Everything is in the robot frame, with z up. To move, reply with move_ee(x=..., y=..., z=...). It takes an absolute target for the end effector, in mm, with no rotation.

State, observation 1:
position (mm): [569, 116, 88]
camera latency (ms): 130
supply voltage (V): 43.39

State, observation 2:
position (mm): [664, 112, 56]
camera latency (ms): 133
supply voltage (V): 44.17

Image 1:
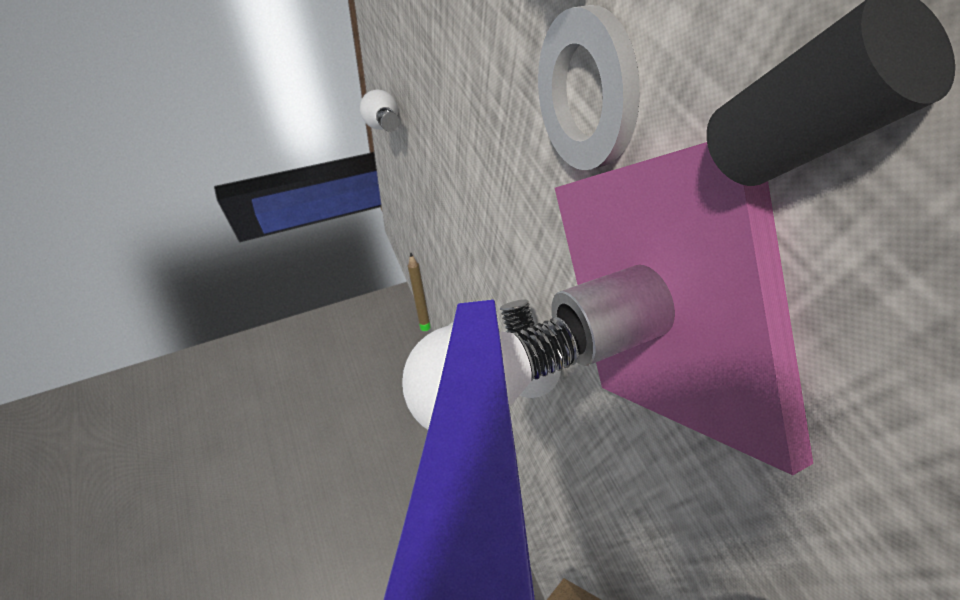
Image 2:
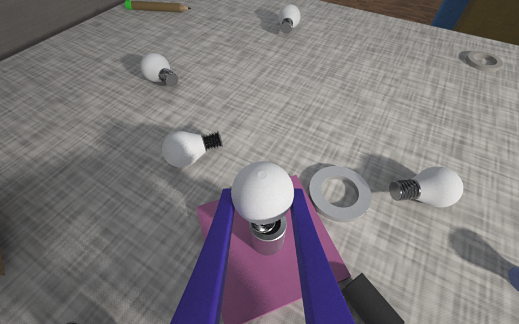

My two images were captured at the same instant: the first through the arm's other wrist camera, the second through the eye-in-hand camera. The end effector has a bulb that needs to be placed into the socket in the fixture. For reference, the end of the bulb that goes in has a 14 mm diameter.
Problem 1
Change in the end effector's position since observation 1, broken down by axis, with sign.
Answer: [95, -4, -32]
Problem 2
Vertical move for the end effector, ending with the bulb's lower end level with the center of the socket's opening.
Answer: move_ee(x=664, y=112, z=54)
